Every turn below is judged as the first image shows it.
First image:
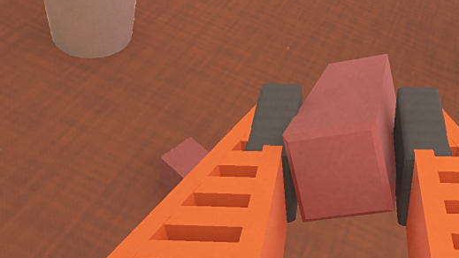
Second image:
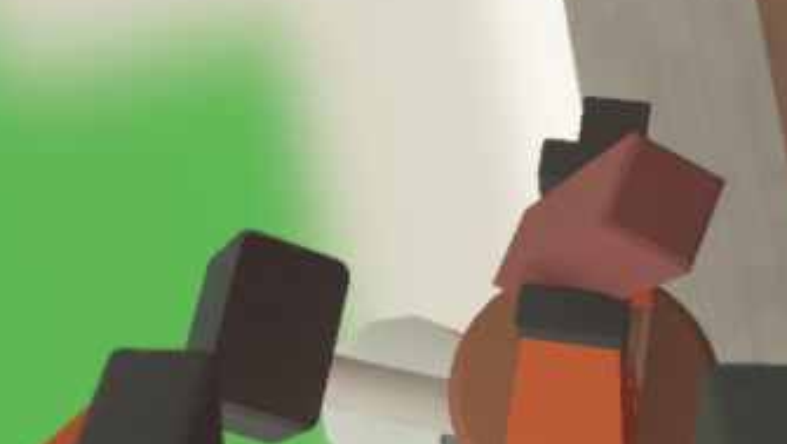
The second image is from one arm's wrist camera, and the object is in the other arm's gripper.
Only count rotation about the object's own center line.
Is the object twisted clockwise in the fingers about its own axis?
No

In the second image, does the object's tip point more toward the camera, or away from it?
Toward
